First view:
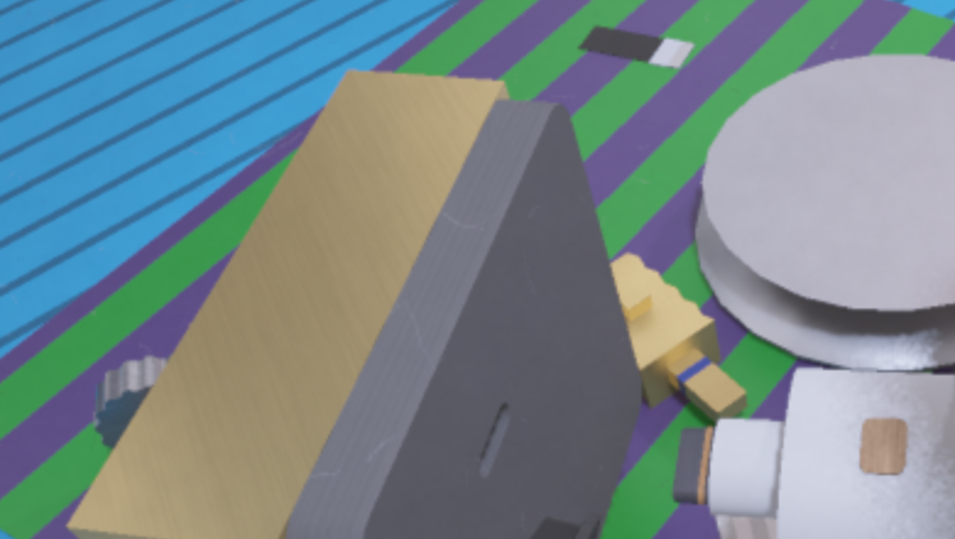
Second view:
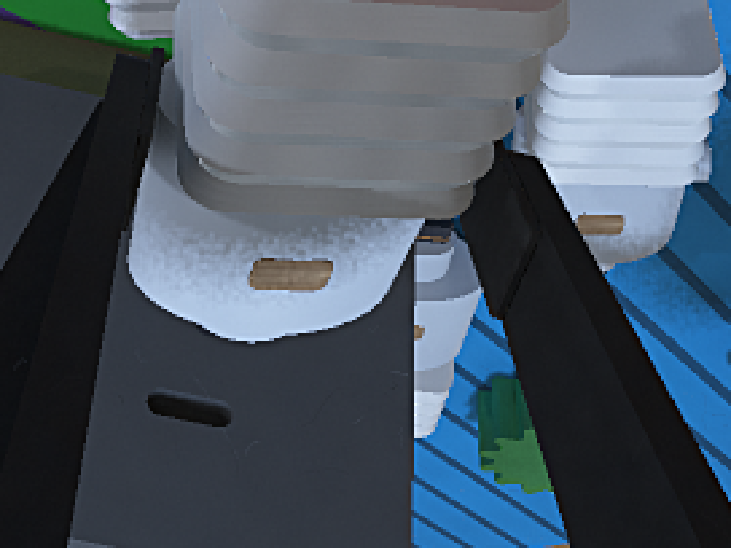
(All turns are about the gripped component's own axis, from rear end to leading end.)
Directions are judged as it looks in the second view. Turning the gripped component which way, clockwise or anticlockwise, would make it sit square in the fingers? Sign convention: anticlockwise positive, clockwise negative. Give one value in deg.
-10
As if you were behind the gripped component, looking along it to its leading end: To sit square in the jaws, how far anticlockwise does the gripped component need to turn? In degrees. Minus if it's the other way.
-10
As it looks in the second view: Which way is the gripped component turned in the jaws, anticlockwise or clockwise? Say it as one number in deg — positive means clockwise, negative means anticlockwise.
-10
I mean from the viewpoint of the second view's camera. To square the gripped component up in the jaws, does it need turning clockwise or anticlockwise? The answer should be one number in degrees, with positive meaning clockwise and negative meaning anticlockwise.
10
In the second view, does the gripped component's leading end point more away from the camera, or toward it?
Away
